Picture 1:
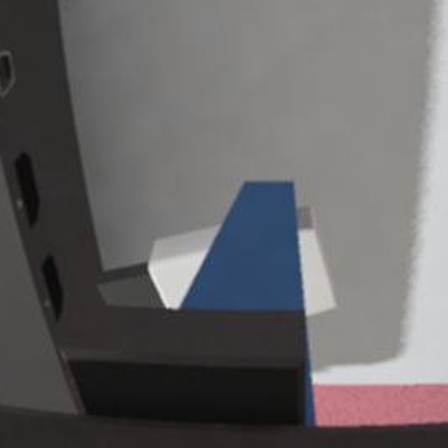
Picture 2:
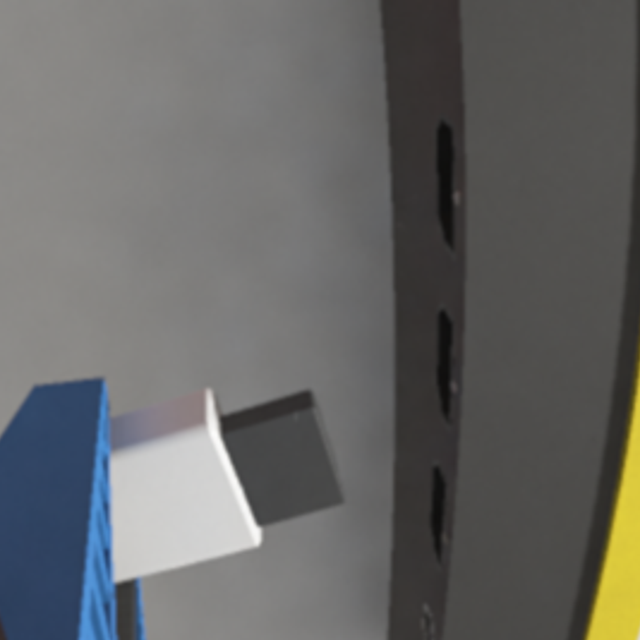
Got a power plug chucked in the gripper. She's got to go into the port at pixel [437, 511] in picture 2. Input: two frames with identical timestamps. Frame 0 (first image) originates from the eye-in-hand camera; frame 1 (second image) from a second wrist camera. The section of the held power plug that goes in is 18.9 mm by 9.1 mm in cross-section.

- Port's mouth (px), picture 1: (28, 188)
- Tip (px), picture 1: (115, 302)
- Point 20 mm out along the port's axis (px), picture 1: (101, 187)
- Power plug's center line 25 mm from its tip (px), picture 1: (206, 283)
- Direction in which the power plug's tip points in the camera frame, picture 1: [-0.97, 0.24, 0.05]
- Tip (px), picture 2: (327, 440)
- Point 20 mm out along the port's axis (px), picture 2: (332, 522)
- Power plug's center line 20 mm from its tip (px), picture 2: (207, 475)
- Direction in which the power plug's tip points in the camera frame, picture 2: [0.93, -0.30, -0.22]
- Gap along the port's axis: 21.9 mm
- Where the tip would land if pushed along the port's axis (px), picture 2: (462, 425)
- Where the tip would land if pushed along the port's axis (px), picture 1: (36, 300)
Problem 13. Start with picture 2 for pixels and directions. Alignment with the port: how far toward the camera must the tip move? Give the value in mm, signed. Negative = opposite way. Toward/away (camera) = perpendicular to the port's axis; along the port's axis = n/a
-26.0
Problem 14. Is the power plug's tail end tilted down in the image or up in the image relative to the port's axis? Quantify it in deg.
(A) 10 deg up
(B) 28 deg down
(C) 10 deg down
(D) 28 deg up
C
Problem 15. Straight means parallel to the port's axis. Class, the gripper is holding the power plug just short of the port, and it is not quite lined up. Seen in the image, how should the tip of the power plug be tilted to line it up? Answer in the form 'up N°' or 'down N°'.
down 10°
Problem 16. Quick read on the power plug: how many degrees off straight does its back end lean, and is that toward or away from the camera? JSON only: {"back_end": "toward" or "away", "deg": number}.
{"back_end": "away", "deg": 9}
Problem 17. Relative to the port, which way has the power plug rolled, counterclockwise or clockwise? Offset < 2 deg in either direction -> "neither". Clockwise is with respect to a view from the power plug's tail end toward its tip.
neither
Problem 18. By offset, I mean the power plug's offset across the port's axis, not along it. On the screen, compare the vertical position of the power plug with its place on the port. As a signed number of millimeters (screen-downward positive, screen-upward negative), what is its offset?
-14.1 mm
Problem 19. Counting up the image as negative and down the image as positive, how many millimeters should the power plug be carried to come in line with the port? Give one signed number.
+14.1 mm
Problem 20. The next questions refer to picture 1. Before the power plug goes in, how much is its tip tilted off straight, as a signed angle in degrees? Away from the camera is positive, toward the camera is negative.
+7°
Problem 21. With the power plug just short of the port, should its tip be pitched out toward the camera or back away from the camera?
Out toward the camera
